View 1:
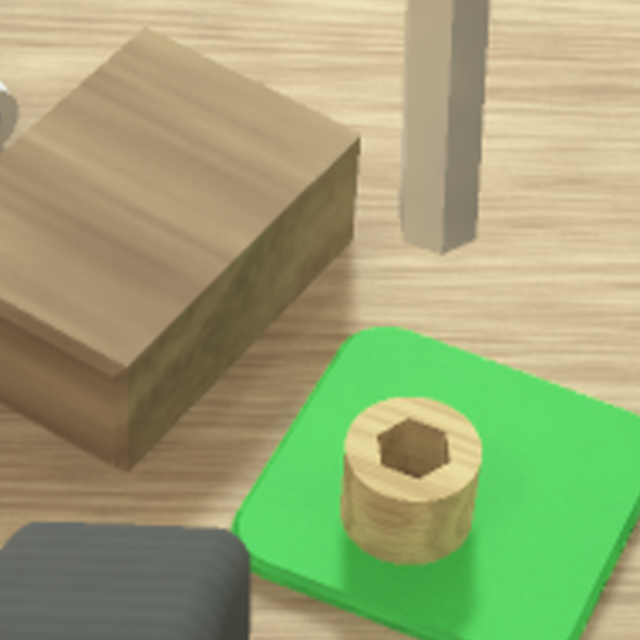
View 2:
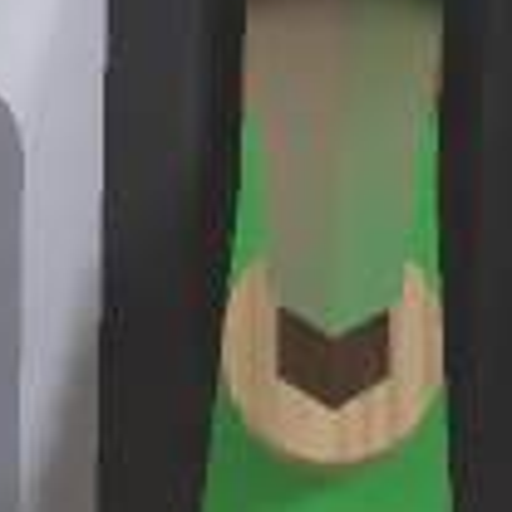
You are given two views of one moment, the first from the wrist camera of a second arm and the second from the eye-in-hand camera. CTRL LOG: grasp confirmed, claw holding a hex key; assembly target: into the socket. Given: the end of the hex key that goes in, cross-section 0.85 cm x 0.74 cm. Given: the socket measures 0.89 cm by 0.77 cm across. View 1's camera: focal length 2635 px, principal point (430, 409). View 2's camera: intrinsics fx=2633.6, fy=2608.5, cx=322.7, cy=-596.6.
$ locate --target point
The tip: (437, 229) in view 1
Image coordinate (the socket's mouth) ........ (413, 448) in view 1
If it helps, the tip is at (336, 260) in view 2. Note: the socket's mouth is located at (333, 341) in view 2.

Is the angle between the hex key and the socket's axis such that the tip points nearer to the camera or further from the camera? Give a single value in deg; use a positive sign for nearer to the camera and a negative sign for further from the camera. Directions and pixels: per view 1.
1
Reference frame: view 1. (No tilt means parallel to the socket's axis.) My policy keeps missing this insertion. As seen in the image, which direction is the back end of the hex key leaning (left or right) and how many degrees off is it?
Left, 3 degrees
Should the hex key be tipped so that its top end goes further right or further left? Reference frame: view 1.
right
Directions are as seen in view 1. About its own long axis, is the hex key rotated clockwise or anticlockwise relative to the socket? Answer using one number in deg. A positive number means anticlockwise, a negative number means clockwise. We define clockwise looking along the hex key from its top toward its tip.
-2
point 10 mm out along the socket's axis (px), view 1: (420, 388)
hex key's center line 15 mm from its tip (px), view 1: (442, 116)
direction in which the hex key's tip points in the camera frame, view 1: [-0.03, 0.67, 0.74]
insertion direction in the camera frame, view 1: [-0.08, 0.66, 0.75]
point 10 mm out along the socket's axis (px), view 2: (334, 321)
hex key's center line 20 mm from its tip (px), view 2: (339, 174)
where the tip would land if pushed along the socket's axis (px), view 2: (333, 339)
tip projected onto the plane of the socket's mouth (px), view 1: (412, 448)
